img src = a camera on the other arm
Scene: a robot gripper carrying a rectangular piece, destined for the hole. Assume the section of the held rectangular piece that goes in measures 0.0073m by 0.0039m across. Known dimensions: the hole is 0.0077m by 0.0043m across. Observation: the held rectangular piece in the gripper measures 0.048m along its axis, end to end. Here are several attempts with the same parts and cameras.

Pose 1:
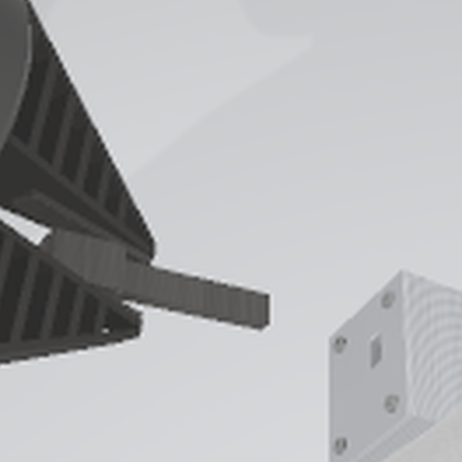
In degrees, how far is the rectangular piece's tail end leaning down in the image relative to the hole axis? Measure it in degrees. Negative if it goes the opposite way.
+5
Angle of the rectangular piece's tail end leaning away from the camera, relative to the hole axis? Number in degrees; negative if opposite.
-4

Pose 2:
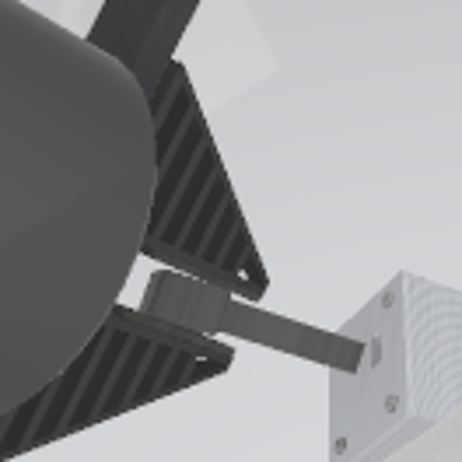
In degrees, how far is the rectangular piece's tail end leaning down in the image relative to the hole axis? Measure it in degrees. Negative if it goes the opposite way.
-1
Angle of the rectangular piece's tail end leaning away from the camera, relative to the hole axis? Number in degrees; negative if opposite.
+5

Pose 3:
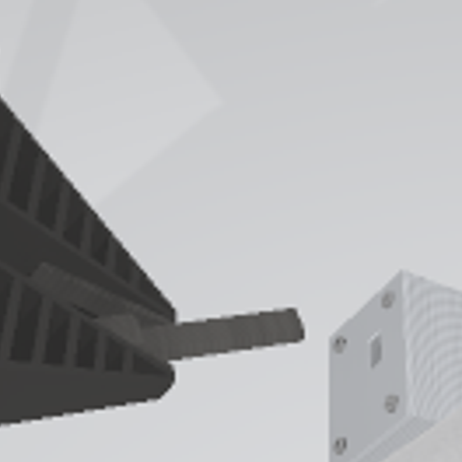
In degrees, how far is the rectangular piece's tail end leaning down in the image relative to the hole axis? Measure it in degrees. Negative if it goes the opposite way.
+26
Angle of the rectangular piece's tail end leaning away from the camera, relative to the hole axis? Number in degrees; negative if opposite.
+8

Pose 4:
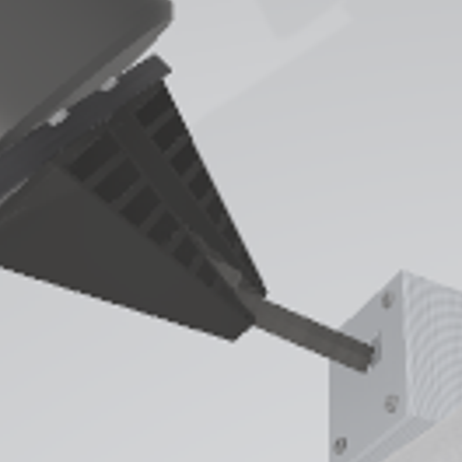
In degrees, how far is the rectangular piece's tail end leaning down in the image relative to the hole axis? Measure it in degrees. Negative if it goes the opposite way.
-6
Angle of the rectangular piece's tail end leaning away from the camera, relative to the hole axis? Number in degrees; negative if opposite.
+20

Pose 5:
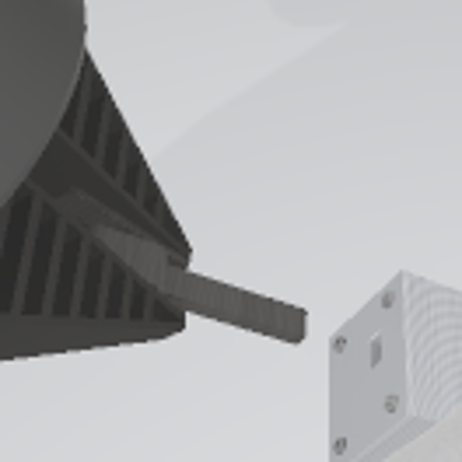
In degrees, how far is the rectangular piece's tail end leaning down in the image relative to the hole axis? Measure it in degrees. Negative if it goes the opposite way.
0
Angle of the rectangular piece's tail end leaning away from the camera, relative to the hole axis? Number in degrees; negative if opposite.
0

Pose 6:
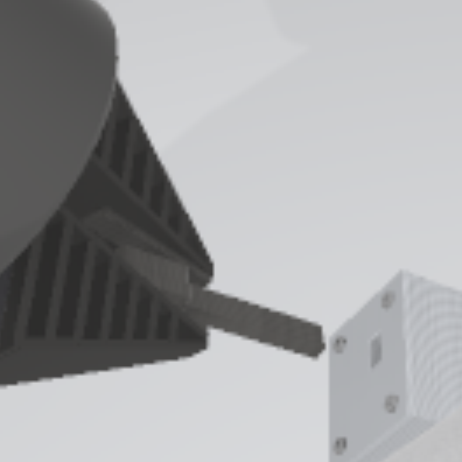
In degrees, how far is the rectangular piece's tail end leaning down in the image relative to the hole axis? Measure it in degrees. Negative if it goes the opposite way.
0
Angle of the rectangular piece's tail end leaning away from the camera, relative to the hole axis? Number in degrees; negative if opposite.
-3
